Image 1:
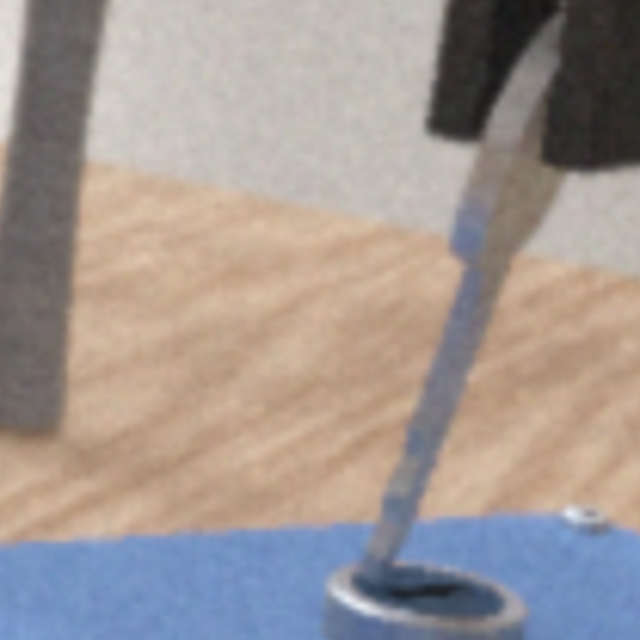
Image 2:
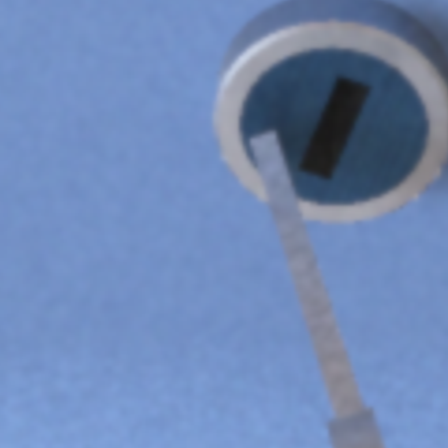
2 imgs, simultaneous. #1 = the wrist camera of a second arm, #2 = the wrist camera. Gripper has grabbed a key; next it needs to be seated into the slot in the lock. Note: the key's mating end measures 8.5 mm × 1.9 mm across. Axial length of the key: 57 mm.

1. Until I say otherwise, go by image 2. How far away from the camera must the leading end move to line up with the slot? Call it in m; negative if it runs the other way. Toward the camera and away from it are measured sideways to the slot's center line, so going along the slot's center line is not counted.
-0.0023

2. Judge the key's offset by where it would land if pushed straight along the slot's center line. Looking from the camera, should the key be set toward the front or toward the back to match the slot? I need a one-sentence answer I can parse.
It should be set toward the front.

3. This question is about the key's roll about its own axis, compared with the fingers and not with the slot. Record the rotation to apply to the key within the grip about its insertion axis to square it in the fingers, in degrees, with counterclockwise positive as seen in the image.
-11°

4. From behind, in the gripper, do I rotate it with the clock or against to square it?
with

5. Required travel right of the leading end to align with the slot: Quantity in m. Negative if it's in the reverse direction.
0.0049

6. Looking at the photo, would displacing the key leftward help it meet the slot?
No

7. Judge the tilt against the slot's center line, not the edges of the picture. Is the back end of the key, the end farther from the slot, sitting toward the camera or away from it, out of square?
Away from it

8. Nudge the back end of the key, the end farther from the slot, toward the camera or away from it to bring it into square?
Toward the camera

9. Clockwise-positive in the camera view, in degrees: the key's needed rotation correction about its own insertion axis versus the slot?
34°

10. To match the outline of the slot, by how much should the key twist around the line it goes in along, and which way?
Clockwise, 34°.
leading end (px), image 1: (372, 573)
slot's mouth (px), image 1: (428, 591)
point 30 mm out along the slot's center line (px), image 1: (481, 273)
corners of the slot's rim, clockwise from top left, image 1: (379, 590), (459, 584), (477, 593), (397, 599)
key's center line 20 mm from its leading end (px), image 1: (442, 387)
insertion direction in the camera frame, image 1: [-0.16, 0.97, 0.18]
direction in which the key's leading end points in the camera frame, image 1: [-0.33, 0.87, 0.38]
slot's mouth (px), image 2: (334, 128)
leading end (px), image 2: (267, 151)
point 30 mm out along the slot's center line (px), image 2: (315, 383)
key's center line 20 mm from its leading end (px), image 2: (324, 329)
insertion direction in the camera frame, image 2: [-0.02, -0.54, 0.84]
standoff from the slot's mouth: 0.0006 m
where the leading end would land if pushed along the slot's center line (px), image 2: (268, 147)
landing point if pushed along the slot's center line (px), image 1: (371, 579)

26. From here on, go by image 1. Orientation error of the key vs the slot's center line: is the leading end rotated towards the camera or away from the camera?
away

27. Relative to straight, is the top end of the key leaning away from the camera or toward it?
It leans 12 degrees toward the camera.
